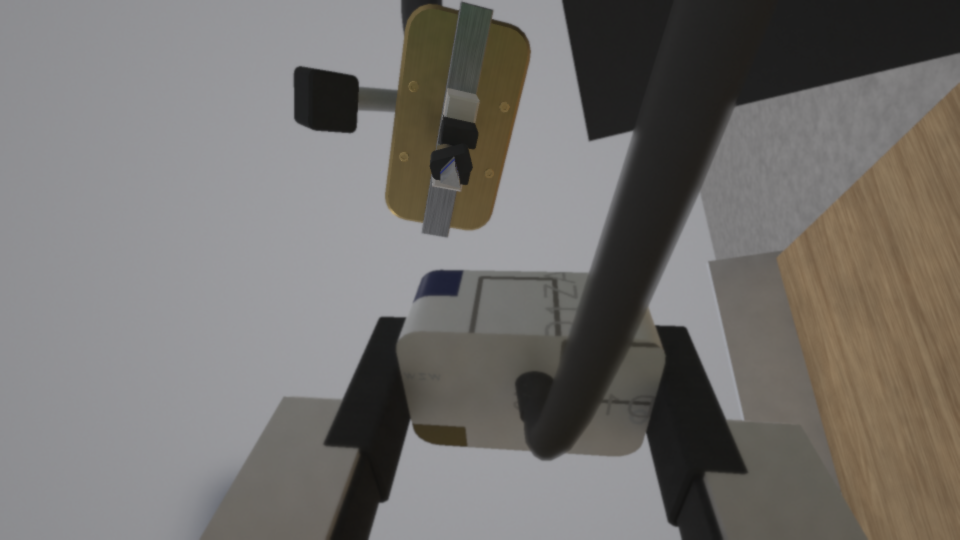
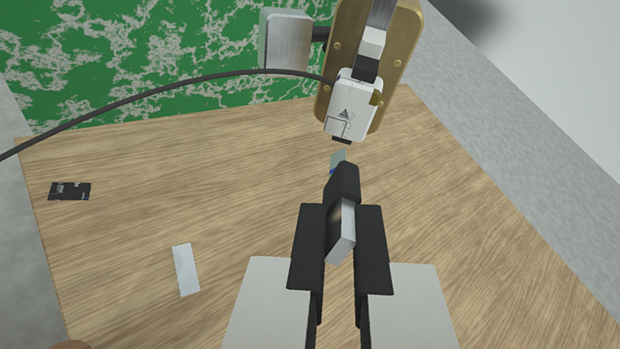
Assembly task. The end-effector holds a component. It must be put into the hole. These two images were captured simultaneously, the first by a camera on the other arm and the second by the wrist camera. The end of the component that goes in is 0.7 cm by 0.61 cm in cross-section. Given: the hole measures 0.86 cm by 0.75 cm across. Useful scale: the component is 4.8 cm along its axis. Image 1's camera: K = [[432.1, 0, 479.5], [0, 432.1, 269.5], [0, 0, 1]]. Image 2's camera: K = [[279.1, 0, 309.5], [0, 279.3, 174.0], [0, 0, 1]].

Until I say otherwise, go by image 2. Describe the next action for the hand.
Swing the component's back end 6 degrees to the left and 10 degrees further from the camera, pivoting on its leading end. Twist it 11 degrees anticlockwise, as seen from its back end. Shift the component 3.2 mm to the left and 27.1 mm further from the camera. Then slide it straight in.
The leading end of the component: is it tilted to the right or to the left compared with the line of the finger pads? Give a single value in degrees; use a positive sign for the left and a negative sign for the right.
0
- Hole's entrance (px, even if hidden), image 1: (535, 311)
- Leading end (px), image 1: (452, 180)
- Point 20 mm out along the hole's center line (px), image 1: (534, 256)
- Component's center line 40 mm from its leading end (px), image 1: (450, 151)
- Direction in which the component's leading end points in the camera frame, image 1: [0.08, 0.48, -0.88]
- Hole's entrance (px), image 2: (343, 115)
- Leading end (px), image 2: (341, 154)
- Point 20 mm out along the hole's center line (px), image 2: (338, 133)
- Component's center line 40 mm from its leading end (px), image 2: (339, 229)
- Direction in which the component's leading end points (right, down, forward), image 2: [0.10, -0.58, 0.81]
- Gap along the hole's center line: 68.9 mm
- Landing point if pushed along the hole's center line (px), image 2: (359, 76)
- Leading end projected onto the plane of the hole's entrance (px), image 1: (400, 313)
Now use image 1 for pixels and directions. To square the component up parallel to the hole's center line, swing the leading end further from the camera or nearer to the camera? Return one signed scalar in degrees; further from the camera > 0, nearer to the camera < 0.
8
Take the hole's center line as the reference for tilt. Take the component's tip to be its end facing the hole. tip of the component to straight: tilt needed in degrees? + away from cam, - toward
+8°
